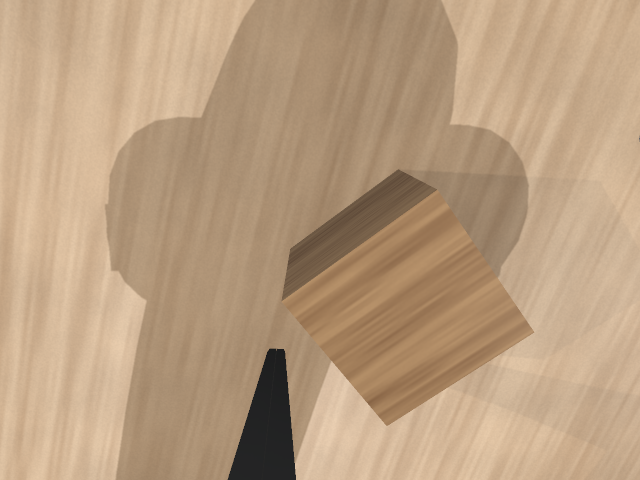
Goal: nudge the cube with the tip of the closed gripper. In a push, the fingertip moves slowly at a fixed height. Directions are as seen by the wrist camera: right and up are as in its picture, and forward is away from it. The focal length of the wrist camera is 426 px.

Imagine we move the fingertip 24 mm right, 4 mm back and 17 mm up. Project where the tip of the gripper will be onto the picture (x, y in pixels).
[348, 302]

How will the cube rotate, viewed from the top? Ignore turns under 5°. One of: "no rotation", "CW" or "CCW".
no rotation

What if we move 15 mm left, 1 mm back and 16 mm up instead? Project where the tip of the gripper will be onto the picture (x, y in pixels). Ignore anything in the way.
[231, 304]

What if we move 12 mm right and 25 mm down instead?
[313, 427]

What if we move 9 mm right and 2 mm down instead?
[302, 357]

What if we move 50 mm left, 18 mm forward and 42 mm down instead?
[149, 450]

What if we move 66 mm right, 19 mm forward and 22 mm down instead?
[453, 395]
